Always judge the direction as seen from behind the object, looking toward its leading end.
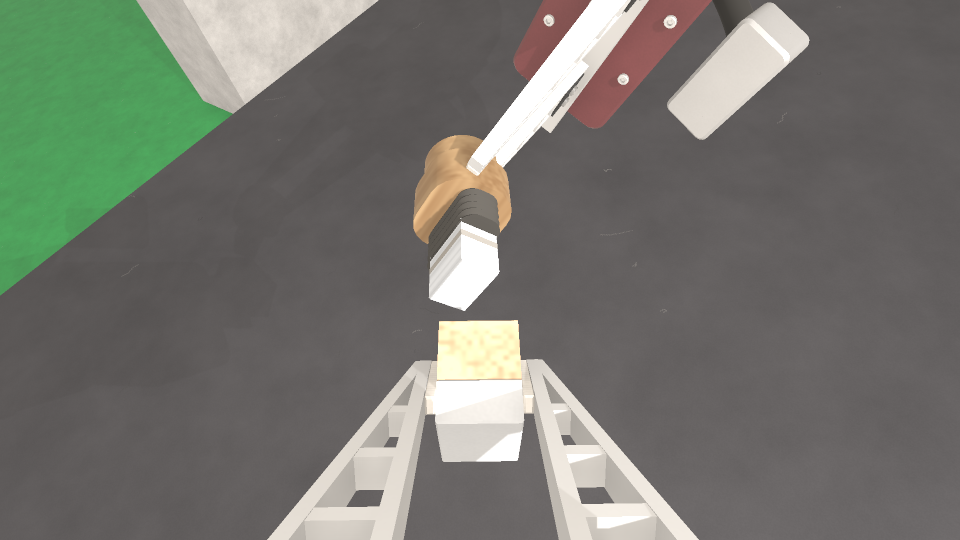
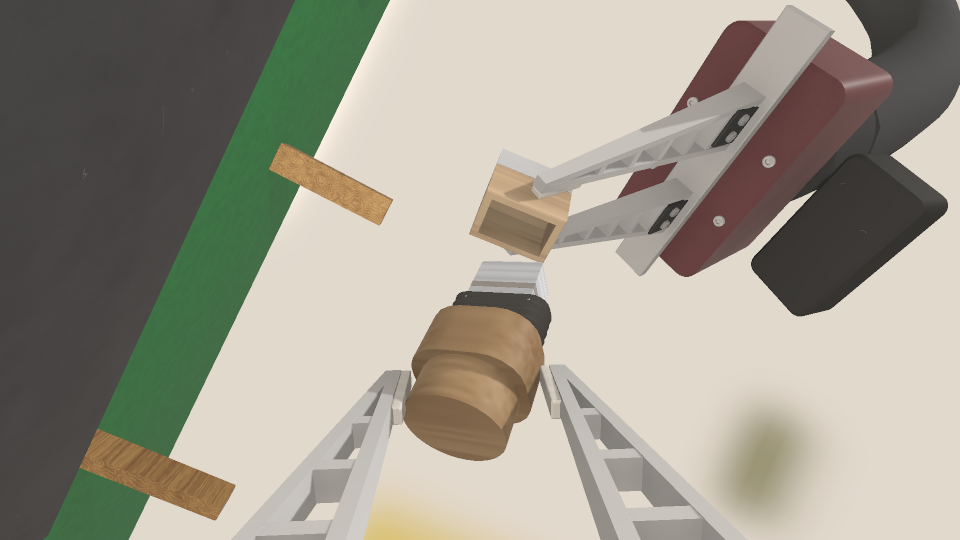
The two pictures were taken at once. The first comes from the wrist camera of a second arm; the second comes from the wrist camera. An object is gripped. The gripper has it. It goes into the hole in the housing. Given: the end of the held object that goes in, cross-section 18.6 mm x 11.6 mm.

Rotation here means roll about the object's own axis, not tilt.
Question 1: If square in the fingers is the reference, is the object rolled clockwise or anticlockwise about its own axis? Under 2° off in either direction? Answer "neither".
anticlockwise

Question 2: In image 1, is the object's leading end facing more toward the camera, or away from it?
toward

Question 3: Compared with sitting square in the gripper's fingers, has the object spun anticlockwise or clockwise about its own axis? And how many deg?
12.5° anticlockwise
